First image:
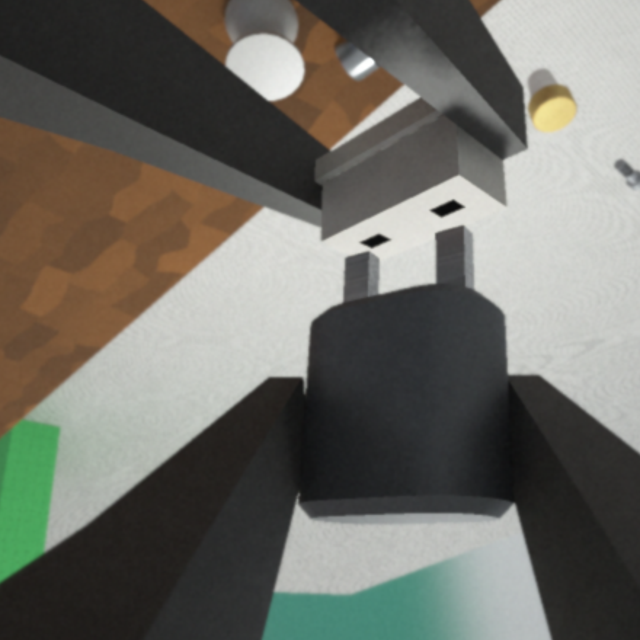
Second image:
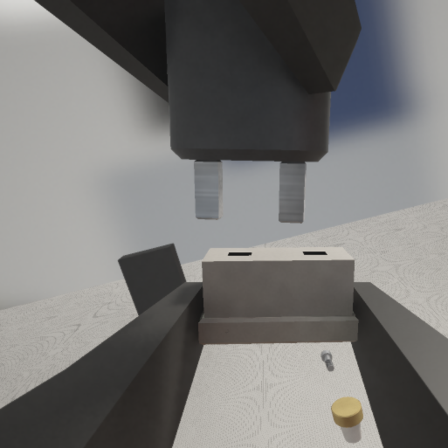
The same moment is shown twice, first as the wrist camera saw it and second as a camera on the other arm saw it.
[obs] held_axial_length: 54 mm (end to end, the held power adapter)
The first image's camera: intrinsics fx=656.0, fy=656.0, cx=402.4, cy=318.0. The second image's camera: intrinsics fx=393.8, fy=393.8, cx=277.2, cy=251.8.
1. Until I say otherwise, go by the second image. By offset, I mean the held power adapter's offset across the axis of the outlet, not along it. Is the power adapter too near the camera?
Yes
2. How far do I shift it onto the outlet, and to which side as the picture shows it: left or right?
7.5 mm to the right
